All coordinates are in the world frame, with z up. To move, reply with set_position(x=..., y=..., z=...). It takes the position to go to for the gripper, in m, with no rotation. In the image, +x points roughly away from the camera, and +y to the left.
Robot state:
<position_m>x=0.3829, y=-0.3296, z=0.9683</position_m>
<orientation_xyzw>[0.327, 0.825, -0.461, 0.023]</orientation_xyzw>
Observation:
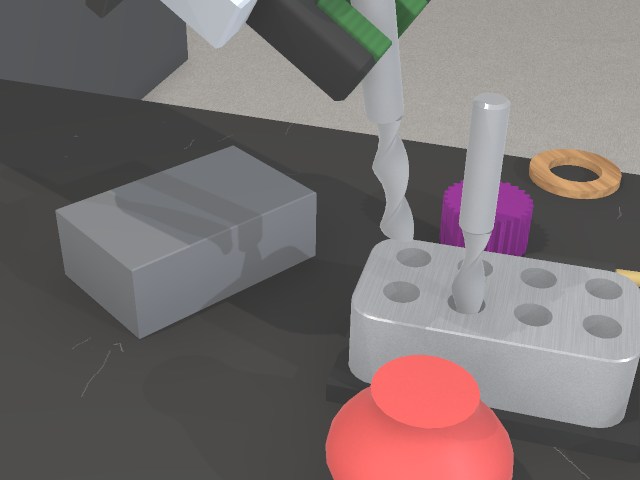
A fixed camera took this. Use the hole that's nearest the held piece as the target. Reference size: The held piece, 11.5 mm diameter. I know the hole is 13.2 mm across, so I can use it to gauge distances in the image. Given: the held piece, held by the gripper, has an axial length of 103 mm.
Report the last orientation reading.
[0.327, 0.825, -0.461, 0.023]
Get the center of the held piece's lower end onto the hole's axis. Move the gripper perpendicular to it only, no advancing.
set_position(x=0.3838, y=-0.3325, z=0.9683)
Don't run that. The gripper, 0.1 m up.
set_position(x=0.3829, y=-0.3296, z=1.0683)
